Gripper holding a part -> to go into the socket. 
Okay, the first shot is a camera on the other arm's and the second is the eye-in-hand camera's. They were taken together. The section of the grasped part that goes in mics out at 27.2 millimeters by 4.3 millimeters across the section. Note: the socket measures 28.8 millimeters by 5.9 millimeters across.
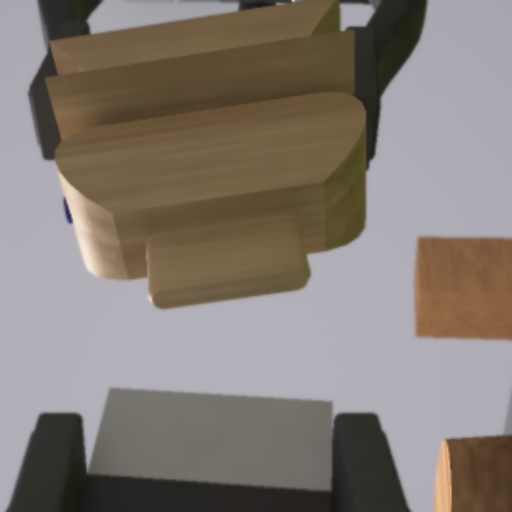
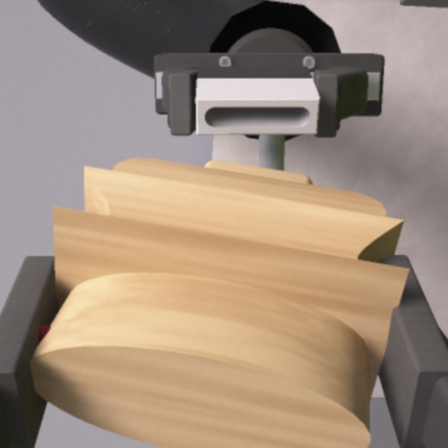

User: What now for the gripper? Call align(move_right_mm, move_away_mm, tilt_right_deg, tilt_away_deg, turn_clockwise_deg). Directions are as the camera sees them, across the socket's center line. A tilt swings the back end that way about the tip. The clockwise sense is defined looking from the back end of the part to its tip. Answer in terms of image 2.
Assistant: align(1.6, -6.4, 10, 1, -6)
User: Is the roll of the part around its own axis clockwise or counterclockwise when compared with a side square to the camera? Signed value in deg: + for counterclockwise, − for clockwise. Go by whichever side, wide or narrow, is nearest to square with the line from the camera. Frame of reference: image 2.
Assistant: 7
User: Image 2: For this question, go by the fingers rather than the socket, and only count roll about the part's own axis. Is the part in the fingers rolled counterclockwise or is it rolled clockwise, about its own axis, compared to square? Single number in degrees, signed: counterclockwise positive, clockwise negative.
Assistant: -6
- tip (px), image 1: (229, 290)
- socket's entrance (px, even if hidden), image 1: (220, 415)
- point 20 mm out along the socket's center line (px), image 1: (232, 328)
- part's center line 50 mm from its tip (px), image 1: (209, 132)
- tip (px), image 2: (258, 174)
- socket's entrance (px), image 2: (257, 117)
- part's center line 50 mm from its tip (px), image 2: (226, 290)
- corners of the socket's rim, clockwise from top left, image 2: (205, 106), (310, 106), (308, 127), (205, 127)
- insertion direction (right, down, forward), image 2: [0.00, -0.52, 0.86]
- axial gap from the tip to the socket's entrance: 21.9 mm
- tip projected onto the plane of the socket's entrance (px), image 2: (254, 139)
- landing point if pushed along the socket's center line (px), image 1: (215, 385)
